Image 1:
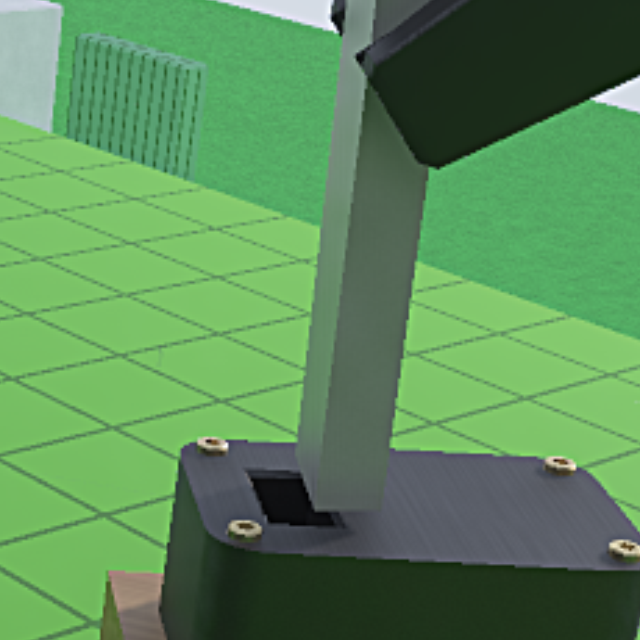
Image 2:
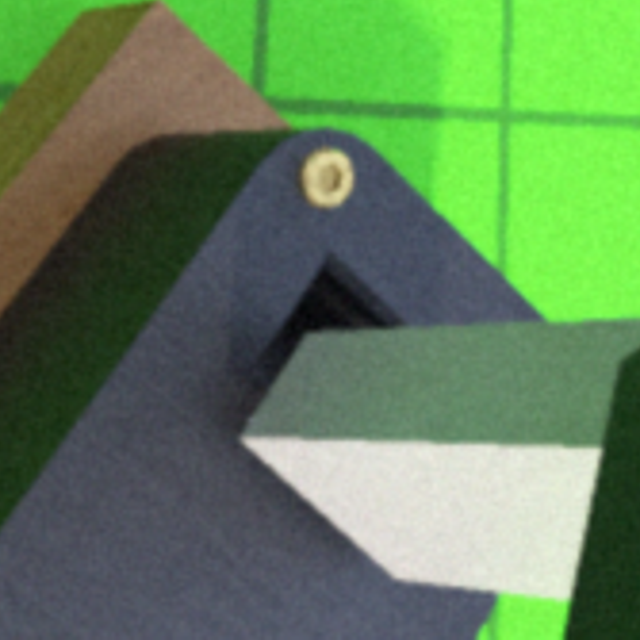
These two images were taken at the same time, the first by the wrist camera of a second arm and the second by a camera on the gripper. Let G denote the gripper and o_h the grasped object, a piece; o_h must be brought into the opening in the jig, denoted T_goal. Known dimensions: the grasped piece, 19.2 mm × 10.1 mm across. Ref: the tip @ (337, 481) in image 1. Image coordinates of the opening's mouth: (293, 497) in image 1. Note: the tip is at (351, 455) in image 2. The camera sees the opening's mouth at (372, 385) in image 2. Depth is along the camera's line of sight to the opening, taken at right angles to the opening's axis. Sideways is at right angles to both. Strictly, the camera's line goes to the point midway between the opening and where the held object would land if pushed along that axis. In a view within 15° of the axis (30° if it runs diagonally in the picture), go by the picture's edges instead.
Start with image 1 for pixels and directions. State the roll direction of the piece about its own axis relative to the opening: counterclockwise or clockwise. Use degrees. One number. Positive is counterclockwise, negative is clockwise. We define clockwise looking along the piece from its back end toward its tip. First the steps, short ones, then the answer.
Across its tip, its midline runs from (304, 481) to (369, 482)
Matched to the opening, that would run from (304, 481) to (369, 481)
So it's rolled about 2° clockwise
Final answer: -2
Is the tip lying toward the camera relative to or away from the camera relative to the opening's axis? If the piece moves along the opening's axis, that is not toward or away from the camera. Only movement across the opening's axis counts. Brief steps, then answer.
Image 1: tip at (337, 481), opening at (293, 497)
Image 2: tip at (351, 455), opening at (372, 385)
Let g be the gap along the axis, d the offset away from image 1's camera, and s the offset to the right in image 1
s ≈ 6.1 mm
In image 1 it looks 3.3 mm out along the axis: 0.93 g + 0.38 d = 3.3
In image 2 it looks 5.7 mm across the axis (down is positive): 0.67 d + 0.74 s = 5.7
Solving: g = 2.8 mm, d = 1.8 mm
Final answer: Away
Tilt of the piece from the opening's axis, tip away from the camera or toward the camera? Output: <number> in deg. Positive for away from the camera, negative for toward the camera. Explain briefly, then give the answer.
If it were straight, the piece would be seen about 68° from end-on
It's seen about 64° from end-on
Its back end leans 68 - 64 = 4° toward the camera, so its tip points away from the camera
Final answer: 4
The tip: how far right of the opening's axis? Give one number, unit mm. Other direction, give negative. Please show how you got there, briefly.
Tip at (337, 481), opening at (293, 497)
Gap along the axis ≈ 2.9 mm
Pushed straight in, it lands at (334, 499)
Its miss has a component of 40.2 px right
Scale that way ≈ 6.59 px/mm
Offset = 40.2 / 6.59 = 6.1 mm
Final answer: 6.1
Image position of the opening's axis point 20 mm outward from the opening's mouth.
(313, 374)
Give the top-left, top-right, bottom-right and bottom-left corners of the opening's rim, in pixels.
(249, 470), (314, 474), (339, 525), (271, 521)
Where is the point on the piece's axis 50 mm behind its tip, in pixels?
(377, 163)
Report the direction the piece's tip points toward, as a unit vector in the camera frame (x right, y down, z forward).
[-0.02, 0.86, 0.52]
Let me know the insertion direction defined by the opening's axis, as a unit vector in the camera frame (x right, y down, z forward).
[-0.07, 0.89, 0.46]
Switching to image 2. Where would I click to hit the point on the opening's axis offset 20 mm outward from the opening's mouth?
(511, 406)
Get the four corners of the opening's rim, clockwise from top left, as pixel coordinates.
(331, 266), (472, 399), (412, 503), (263, 369)
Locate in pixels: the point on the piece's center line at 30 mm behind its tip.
(573, 464)
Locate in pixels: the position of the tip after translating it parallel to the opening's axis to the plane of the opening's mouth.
(333, 451)
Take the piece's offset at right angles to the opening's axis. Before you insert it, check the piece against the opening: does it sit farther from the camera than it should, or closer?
Closer
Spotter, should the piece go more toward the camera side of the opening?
No
